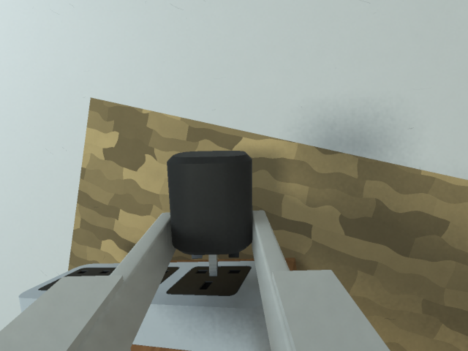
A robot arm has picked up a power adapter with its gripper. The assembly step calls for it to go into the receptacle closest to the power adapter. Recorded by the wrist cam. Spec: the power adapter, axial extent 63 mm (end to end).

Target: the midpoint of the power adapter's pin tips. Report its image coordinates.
(214, 265)
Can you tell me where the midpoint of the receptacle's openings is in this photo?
(211, 278)
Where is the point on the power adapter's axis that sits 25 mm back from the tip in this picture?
(213, 223)
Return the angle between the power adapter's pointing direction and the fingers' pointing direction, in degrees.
90
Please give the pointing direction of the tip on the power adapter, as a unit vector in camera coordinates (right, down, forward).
[0.02, 0.98, 0.17]
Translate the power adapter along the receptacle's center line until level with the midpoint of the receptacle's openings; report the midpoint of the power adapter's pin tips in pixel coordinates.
(217, 281)
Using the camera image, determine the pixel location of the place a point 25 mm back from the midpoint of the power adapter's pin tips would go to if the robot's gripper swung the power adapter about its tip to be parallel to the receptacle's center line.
(208, 221)
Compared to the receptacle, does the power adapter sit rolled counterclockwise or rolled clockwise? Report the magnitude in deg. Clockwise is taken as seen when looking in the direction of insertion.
19 degrees counterclockwise
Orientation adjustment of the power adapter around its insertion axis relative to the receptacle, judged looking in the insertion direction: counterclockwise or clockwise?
clockwise
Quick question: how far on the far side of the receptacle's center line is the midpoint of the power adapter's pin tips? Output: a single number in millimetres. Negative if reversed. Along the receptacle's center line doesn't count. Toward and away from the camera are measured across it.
-4.8
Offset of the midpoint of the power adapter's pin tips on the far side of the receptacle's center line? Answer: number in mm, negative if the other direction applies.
-4.8
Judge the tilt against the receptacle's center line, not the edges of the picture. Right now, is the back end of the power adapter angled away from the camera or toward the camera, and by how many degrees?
Toward the camera, 9 degrees
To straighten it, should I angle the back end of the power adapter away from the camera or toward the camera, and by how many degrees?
Away from the camera, 9 degrees
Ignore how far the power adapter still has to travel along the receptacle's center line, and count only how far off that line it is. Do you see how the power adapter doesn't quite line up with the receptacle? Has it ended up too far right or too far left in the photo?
It's ended up too far right.
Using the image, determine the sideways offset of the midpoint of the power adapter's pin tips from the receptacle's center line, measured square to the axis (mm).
5.7
